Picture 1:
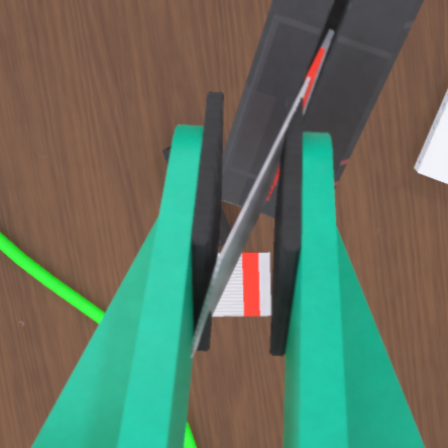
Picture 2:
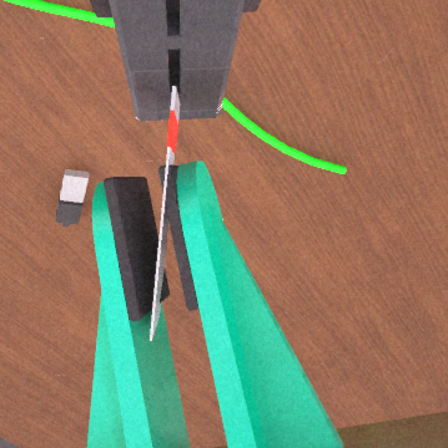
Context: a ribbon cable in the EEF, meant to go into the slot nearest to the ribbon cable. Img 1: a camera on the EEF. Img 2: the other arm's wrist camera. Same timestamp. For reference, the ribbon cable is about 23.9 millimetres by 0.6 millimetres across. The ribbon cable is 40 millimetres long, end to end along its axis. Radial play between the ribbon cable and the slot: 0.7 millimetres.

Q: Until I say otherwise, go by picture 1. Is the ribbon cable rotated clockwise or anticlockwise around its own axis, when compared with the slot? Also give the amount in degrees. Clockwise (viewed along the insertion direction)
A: anticlockwise, 1 degree
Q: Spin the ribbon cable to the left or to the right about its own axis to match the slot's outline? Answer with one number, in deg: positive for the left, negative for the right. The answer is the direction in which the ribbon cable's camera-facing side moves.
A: -1
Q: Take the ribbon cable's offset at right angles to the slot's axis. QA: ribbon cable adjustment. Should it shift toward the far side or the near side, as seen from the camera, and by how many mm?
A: Near side, 6.4 mm
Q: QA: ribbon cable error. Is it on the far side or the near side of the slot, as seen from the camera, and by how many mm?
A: Far side, 6.4 mm
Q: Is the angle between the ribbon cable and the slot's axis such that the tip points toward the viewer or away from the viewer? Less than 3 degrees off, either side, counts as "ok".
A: toward
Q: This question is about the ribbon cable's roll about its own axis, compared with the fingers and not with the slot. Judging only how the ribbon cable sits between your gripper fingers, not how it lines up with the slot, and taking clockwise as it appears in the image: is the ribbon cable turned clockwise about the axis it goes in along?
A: Yes
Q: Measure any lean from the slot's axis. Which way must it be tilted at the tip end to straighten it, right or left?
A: left
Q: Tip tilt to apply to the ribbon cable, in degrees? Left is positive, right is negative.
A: +9°
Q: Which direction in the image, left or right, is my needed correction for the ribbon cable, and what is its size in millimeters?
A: Right, 0.6 mm
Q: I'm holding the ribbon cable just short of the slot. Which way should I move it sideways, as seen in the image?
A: Right.
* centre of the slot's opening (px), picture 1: (322, 51)
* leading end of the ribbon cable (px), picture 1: (307, 97)
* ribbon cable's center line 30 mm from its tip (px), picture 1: (232, 254)
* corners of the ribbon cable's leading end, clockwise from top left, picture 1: (328, 31), (333, 33), (289, 153), (285, 151)
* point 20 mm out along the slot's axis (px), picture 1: (304, 137)
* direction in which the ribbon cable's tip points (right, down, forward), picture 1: [0.36, -0.72, 0.59]
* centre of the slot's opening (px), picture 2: (174, 74)
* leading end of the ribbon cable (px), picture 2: (176, 95)
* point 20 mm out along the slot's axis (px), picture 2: (179, 190)
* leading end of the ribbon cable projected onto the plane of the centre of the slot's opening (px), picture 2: (176, 85)
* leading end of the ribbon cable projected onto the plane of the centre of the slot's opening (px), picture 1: (309, 90)
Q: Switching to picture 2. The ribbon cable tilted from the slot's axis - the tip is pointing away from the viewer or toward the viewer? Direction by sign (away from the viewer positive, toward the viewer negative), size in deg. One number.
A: -9
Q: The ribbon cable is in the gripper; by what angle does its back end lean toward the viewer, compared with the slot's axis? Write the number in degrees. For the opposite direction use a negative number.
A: -9
